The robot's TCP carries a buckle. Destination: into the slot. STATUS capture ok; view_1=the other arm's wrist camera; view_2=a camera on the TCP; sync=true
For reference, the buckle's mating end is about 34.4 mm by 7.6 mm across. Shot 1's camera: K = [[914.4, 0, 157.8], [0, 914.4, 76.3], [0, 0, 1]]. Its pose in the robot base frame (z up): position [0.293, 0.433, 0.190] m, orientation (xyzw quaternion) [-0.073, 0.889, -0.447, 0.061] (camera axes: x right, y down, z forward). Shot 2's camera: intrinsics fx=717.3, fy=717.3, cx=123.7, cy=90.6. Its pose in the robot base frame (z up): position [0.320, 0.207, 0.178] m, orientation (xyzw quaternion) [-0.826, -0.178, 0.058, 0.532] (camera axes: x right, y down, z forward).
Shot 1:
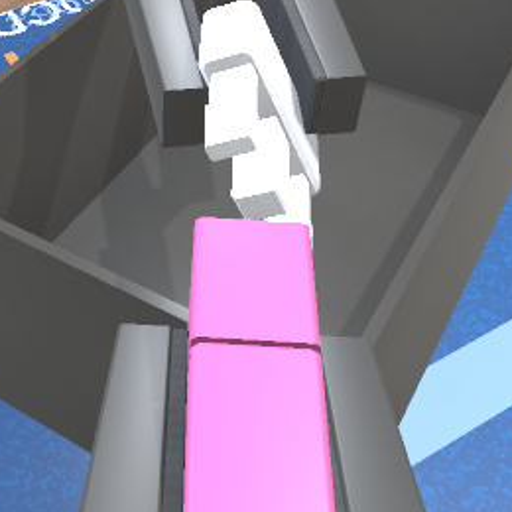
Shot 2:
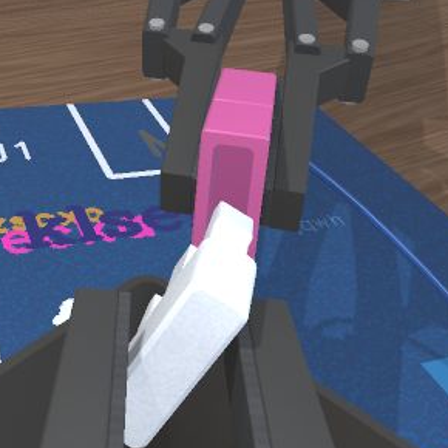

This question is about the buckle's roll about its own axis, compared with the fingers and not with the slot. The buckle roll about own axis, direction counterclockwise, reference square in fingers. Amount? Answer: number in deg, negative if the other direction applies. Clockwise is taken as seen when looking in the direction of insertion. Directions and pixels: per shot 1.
-25
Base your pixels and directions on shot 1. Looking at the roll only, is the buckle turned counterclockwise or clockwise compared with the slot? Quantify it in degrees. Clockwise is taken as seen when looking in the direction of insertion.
25 degrees clockwise
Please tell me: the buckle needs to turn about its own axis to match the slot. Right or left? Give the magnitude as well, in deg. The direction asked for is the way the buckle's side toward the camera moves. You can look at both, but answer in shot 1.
25 degrees right
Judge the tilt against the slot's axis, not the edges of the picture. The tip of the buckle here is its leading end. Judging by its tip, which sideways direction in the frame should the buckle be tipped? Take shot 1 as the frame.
Right
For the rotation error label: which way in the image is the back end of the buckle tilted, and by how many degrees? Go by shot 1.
Right, 2°
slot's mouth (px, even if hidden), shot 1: [240, 314]
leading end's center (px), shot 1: [260, 206]
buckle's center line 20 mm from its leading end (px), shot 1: [262, 123]
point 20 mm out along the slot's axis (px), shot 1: [239, 210]
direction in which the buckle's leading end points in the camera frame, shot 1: [-0.10, 0.64, -0.77]
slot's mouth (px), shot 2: [226, 216]
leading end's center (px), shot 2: [199, 264]
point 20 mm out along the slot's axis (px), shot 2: [216, 265]
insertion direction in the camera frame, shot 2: [0.23, -0.34, 0.91]
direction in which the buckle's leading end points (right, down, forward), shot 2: [0.27, -0.34, 0.90]
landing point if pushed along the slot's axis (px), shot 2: [211, 213]
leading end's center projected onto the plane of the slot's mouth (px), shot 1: [265, 315]
